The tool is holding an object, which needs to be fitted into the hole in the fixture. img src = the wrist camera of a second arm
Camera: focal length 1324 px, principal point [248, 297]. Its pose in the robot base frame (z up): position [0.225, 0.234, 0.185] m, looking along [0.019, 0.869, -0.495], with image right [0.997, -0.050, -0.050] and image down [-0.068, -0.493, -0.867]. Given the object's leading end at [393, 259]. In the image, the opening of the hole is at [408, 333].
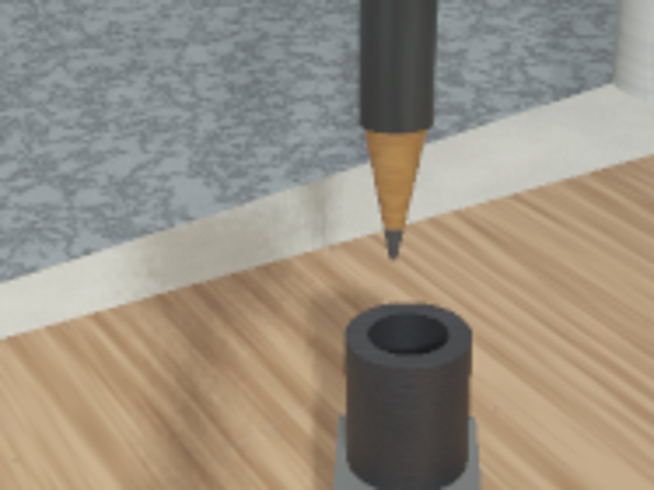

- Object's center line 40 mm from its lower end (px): [397, 35]
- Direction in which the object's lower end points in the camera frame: [0.03, 0.91, 0.41]
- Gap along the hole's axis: 14 mm
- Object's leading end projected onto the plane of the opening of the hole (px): [392, 326]
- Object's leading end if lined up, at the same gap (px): [409, 266]

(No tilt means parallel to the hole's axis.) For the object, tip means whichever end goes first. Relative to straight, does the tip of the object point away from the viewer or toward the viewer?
toward

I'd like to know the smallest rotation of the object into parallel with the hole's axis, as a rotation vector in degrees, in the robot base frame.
[6, -2, 0]

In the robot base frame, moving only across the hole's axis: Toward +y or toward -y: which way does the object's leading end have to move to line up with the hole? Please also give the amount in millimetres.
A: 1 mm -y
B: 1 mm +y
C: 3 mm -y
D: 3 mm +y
C

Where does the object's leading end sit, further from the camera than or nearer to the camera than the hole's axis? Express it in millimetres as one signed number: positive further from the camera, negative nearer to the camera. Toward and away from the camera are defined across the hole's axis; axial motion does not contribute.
3

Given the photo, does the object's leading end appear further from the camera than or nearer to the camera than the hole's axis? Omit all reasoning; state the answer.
Further

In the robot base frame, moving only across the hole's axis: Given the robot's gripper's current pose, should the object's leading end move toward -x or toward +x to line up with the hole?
+x

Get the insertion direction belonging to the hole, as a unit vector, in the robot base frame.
[0.00, 0.00, -1.00]

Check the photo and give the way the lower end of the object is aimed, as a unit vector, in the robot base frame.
[-0.03, -0.10, -0.99]
